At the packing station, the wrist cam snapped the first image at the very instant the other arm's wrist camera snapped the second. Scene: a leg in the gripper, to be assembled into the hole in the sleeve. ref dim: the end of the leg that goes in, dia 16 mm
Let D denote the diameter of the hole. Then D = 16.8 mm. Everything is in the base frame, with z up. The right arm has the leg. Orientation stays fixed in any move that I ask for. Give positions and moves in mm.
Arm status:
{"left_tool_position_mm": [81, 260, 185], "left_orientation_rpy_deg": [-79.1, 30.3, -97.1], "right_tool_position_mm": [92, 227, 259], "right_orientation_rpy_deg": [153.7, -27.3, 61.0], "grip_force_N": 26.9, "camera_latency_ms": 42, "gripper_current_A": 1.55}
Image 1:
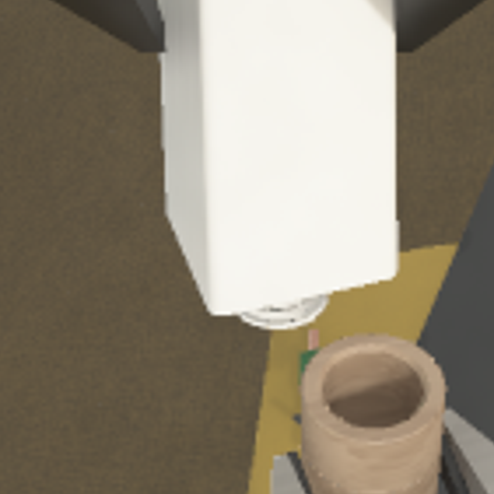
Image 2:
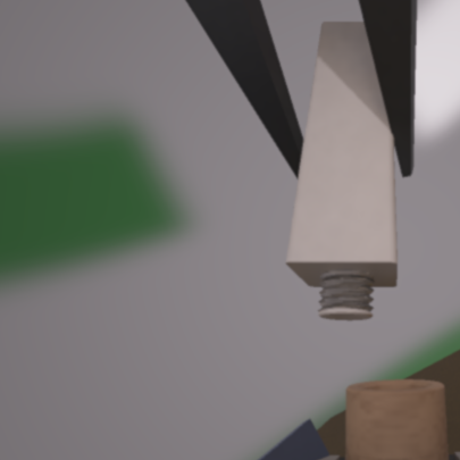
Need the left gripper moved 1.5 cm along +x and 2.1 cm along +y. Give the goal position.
[96, 281, 185]
